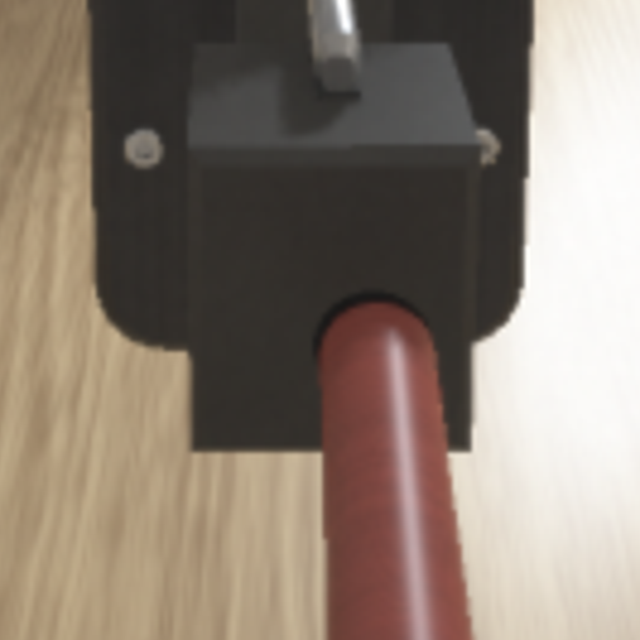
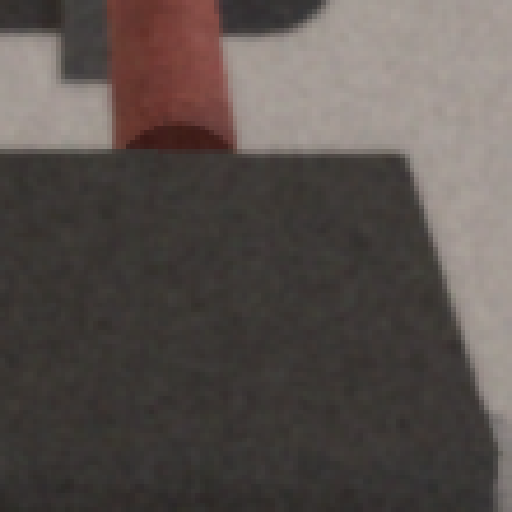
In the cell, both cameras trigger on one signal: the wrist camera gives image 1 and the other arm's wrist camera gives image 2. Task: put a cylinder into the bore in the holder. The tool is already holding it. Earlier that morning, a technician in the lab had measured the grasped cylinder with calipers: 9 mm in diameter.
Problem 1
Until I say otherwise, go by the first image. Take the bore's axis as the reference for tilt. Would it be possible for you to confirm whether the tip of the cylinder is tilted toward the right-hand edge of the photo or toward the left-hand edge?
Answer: It is tilted toward the right-hand edge.
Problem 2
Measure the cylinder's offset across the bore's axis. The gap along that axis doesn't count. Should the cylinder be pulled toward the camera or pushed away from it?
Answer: pushed
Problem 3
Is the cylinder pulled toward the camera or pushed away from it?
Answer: pulled
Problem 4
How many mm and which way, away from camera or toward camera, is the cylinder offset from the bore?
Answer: 4.3 mm toward the camera.
